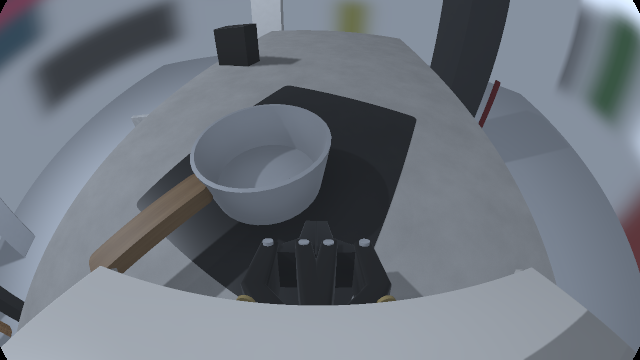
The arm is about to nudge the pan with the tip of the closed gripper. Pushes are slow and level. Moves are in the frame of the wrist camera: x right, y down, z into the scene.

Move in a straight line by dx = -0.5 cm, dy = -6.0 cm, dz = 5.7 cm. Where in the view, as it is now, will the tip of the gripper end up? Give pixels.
(310, 145)

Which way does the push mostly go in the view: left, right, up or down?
up

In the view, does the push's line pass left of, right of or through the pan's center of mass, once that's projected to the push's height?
Right of it

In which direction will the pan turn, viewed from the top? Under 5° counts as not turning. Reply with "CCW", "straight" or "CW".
CCW

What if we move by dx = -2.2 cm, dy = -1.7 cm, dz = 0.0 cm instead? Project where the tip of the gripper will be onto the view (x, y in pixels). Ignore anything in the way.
(276, 206)

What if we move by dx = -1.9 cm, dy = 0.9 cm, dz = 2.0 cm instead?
(288, 241)
